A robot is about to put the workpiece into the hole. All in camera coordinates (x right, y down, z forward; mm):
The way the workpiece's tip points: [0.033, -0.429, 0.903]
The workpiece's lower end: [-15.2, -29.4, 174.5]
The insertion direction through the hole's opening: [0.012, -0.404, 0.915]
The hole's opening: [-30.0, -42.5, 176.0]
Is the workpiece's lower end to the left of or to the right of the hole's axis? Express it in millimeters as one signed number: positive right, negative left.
15
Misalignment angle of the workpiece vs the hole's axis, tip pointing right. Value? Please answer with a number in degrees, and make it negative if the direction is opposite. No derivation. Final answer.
1
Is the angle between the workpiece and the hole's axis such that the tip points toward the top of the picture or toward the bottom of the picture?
Up
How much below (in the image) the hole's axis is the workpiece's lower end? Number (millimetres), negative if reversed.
11
